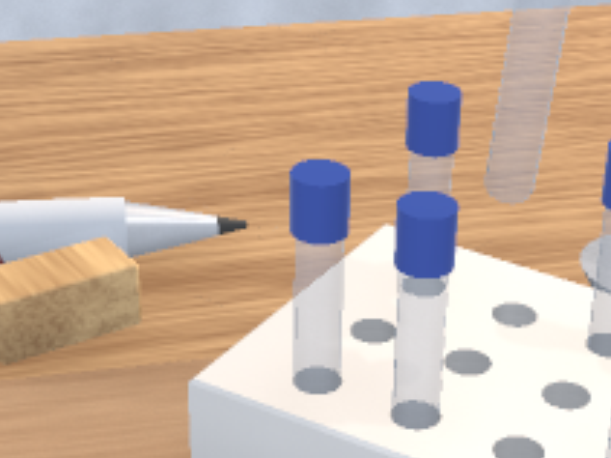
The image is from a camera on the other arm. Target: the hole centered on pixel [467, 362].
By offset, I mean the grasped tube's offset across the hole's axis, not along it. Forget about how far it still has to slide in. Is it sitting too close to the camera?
Yes
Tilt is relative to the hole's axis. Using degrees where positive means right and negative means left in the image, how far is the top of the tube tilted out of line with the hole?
4°
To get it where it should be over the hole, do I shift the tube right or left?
left
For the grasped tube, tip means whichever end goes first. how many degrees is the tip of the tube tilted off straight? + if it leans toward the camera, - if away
-15°
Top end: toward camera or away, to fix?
away
